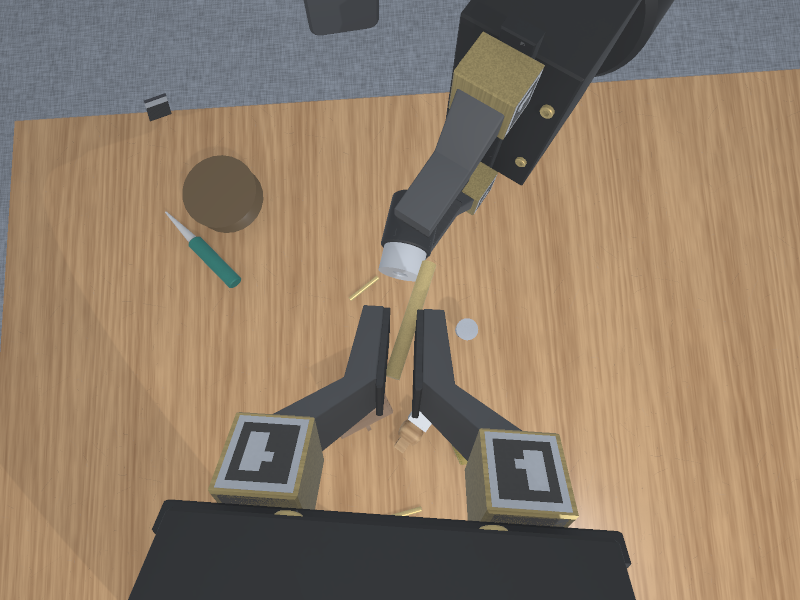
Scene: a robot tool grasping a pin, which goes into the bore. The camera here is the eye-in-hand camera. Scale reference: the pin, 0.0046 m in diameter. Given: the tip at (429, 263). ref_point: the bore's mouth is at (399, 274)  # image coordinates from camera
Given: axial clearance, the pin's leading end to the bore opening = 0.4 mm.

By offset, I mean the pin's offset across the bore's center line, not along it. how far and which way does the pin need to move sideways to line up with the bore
8.9 mm left
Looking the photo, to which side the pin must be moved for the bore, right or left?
Left
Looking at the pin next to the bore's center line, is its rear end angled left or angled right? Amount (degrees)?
Left, 5 degrees
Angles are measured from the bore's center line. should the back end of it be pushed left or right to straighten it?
right
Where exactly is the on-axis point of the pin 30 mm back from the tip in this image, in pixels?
(399, 355)
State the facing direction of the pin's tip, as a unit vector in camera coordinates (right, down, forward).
[0.31, -0.91, 0.26]
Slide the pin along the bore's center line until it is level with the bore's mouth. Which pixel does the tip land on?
(429, 262)
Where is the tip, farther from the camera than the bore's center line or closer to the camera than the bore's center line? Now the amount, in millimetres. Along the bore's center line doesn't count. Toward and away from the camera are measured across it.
Closer, 24.1 mm
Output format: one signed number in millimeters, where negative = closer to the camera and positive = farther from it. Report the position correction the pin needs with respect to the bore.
24.1
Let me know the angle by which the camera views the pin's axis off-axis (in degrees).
69 degrees
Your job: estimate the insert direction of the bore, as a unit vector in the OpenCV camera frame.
[0.23, -0.96, 0.18]
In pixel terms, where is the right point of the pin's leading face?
(436, 265)
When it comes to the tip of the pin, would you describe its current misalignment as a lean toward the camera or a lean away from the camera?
Away
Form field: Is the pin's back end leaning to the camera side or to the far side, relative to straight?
The back end leans 5° to the camera side.
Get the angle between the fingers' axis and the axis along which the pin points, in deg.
32 degrees
